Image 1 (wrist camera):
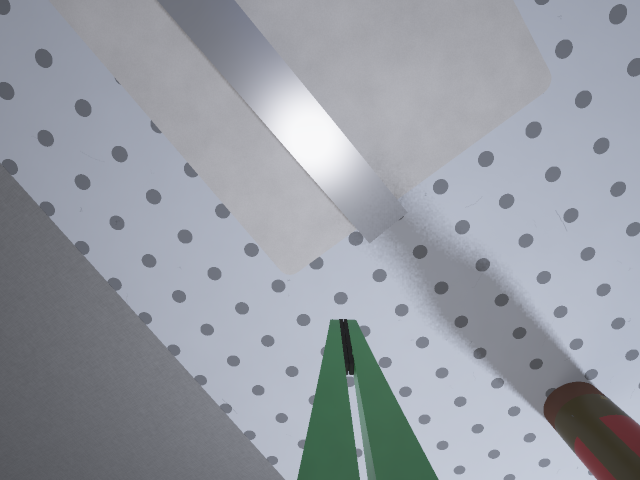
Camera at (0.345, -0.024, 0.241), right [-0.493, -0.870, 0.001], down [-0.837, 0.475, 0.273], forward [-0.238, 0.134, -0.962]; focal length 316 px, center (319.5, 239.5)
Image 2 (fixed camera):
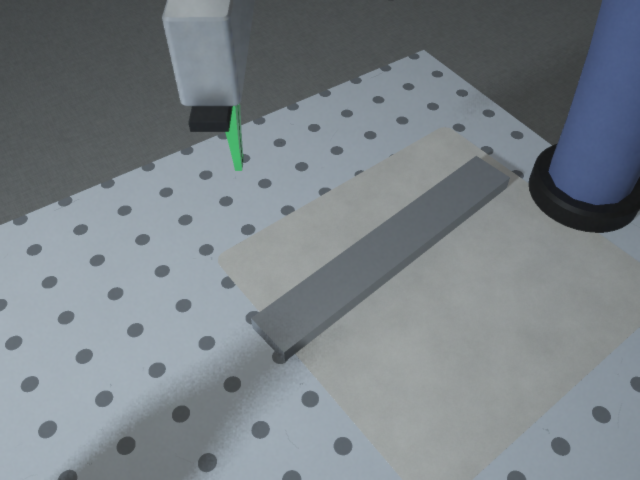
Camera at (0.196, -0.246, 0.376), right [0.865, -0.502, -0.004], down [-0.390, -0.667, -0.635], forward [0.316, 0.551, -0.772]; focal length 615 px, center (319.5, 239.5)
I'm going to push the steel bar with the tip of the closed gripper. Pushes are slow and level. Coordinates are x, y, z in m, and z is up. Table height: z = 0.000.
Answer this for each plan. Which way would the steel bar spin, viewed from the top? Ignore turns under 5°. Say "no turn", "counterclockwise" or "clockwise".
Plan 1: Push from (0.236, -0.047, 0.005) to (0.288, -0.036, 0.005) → no turn
